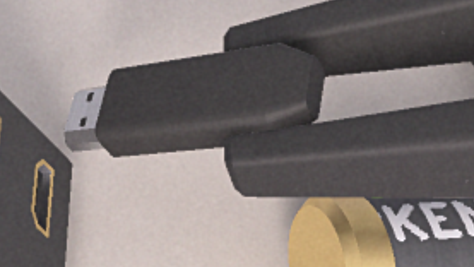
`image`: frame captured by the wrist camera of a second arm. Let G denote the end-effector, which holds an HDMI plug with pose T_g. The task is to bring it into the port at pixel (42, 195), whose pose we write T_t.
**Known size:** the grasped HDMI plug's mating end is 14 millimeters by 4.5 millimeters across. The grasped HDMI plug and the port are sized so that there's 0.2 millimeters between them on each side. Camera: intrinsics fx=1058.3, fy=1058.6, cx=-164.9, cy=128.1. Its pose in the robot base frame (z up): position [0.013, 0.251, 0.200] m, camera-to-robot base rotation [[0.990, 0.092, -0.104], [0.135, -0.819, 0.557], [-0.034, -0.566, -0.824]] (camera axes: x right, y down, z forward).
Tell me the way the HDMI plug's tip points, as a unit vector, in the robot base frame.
[-0.76, 0.21, -0.61]
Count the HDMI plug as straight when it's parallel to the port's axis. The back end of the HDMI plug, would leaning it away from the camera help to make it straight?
Yes
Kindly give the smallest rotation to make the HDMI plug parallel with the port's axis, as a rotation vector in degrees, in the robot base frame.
[-6, 1, 8]
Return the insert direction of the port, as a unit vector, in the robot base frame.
[-0.79, 0.04, -0.61]
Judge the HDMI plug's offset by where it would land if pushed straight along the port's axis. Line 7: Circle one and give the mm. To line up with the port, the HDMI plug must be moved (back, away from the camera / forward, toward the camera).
Forward, toward the camera, 12 mm
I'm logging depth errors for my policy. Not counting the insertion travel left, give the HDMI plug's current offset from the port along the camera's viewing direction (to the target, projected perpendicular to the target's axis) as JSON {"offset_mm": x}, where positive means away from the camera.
{"offset_mm": 12}
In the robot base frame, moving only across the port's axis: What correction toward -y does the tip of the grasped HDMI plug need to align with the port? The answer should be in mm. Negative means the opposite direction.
18
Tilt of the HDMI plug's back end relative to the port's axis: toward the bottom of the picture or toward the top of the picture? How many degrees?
8° down
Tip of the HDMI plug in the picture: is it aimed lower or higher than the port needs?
higher
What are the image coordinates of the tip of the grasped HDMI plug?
(74, 117)
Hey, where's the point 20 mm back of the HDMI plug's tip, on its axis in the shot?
(162, 106)
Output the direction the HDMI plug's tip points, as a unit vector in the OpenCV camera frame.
[-0.70, 0.10, 0.70]
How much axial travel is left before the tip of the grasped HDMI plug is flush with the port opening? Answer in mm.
5 mm
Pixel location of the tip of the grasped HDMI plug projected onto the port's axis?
(66, 189)
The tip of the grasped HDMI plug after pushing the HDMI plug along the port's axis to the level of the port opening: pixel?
(51, 124)
